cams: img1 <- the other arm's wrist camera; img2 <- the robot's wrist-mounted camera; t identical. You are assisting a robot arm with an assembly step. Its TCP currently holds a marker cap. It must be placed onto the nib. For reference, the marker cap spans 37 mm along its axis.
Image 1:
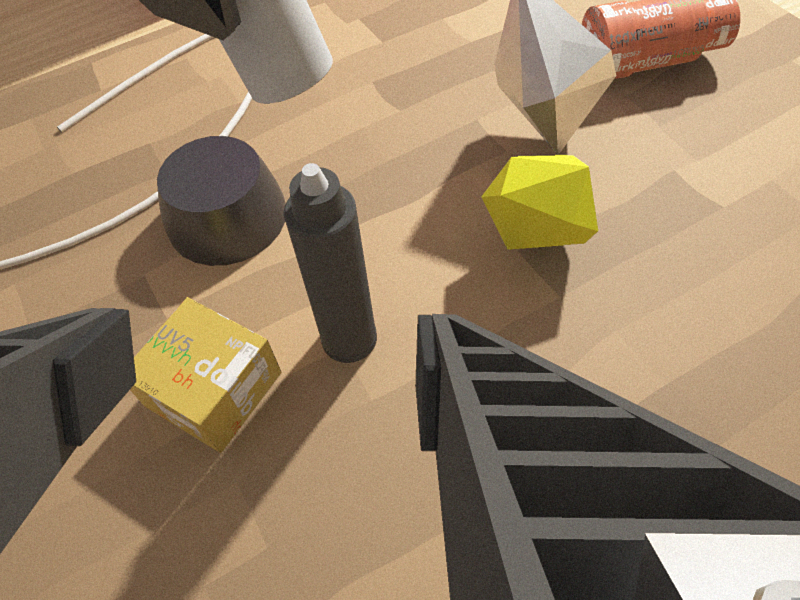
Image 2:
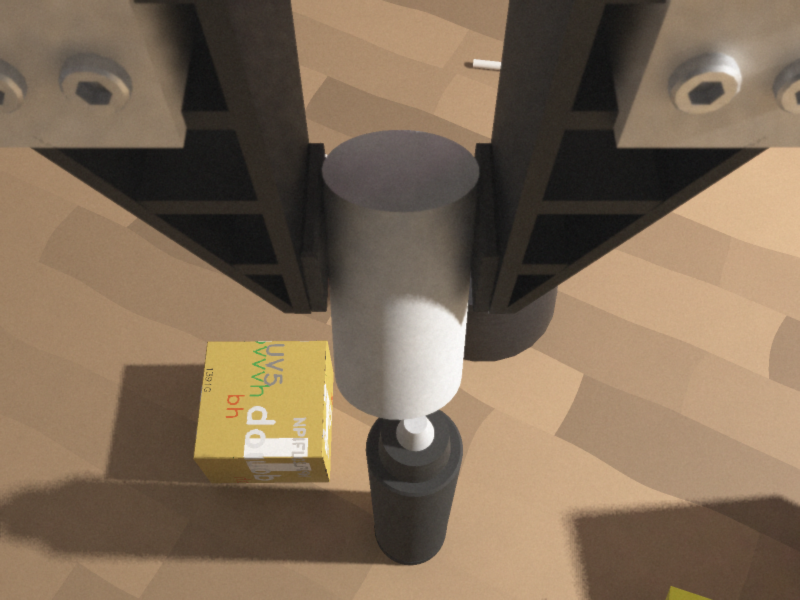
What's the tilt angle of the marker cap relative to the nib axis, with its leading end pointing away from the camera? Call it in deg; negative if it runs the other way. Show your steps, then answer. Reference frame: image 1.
If it were straight, the marker cap would be seen about 53° from end-on
It's seen about 68° from end-on
Its top leans 68 - 53 = 15° farther from the camera, so its leading end points closer to the camera
Answer: -15
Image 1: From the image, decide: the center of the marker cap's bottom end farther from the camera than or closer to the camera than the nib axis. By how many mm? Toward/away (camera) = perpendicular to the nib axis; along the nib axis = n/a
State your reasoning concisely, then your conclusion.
Image 1: leading end at (292, 78), nib at (310, 169)
Image 2: leading end at (398, 372), nib at (415, 422)
Let g be the gap along the axis, d the offset away from image 1's camera, and s the offset to the right in image 1
s ≈ 0.5 mm
In image 1 it looks 19.9 mm out along the axis: 0.71 g + 0.7 d = 19.9
In image 2 it looks -3.1 mm across the axis (right is positive): 0.67 d + 0.74 s = -3.1
Solving: g = 33.1 mm, d = -5.2 mm
Answer: 5.2 mm closer
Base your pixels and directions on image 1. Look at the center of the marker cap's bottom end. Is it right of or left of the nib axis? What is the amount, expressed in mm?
0.5 mm right
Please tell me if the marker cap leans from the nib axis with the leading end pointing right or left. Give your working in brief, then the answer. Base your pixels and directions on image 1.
Leading end at (292, 78)
10 mm back along its center line: (270, 35)
If it were straight, that would be at (283, 38)
The difference has a component of 11.8 px left
At about 4.85 px/mm, that's 11.8 / 4.85 = 2.4 mm
Its top leans asin(2.4 / 10) = 14° that way, so its leading end points right
Answer: Right
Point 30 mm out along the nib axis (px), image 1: (289, 75)
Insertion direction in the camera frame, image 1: [0.06, 0.54, 0.84]
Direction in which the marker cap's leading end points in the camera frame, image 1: [0.35, 0.66, 0.67]
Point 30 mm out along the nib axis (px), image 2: (418, 357)
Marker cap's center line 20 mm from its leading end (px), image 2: (399, 271)
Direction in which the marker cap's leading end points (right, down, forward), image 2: [-0.01, 0.76, 0.65]
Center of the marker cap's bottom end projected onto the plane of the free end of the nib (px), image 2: (398, 442)
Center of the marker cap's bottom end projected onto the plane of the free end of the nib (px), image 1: (315, 183)
